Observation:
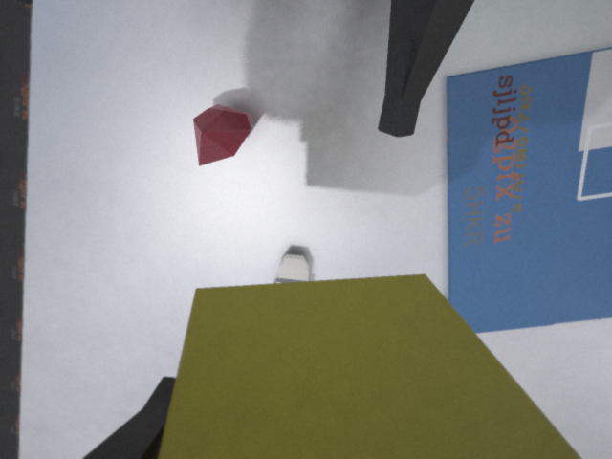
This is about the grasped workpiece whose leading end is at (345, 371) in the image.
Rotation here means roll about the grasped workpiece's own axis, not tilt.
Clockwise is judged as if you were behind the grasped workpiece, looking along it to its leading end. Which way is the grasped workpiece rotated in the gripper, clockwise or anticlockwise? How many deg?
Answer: 14° clockwise
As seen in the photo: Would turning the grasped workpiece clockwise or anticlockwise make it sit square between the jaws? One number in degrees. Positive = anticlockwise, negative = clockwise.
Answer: -14
